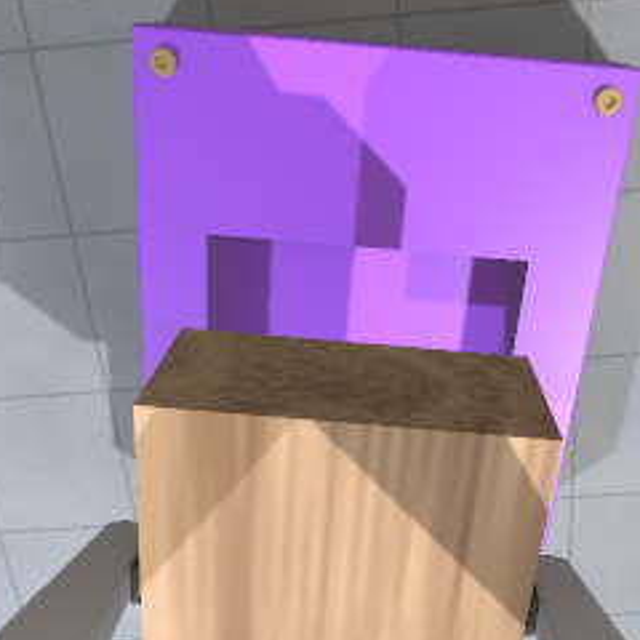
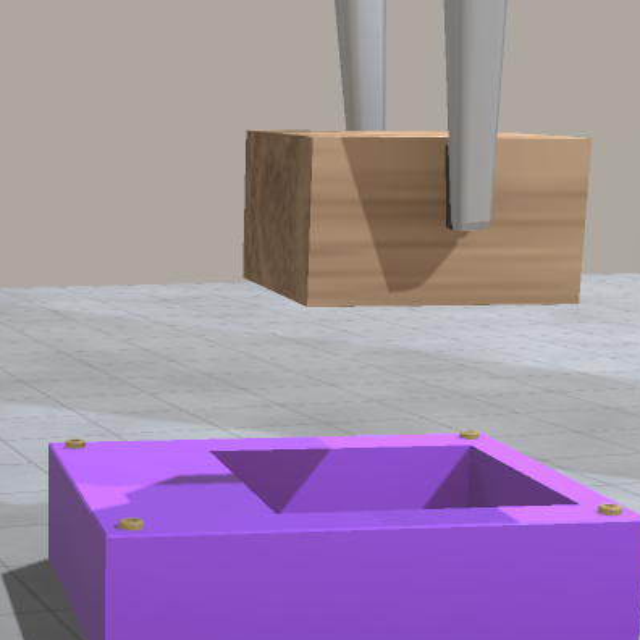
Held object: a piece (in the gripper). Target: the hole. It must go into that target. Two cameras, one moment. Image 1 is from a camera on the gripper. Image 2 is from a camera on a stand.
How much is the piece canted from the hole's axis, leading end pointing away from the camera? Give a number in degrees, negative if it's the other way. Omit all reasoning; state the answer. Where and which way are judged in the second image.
0.4

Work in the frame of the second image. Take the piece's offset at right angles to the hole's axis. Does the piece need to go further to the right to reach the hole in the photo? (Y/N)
N

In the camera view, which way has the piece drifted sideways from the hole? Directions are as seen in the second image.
To the right

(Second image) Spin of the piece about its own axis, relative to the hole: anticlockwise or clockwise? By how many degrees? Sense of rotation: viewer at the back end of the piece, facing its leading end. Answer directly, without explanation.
0.0°
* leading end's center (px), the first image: (342, 493)
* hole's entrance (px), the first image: (355, 397)
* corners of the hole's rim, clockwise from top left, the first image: (206, 234), (528, 261), (482, 536), (205, 514)
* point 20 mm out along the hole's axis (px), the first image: (353, 439)
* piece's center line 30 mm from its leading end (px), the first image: (334, 599)
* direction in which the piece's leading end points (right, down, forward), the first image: [0.03, -0.46, 0.89]
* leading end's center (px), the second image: (400, 289)
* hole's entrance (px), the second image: (382, 476)
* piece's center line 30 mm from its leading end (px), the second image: (408, 134)
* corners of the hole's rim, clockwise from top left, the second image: (209, 451), (470, 445), (580, 504), (275, 513)
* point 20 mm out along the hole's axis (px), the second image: (387, 379)
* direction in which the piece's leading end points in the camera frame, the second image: [-0.01, 0.96, 0.28]
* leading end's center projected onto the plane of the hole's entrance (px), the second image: (391, 477)
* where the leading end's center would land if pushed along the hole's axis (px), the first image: (348, 403)

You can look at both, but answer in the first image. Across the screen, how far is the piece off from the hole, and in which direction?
1 mm to the left
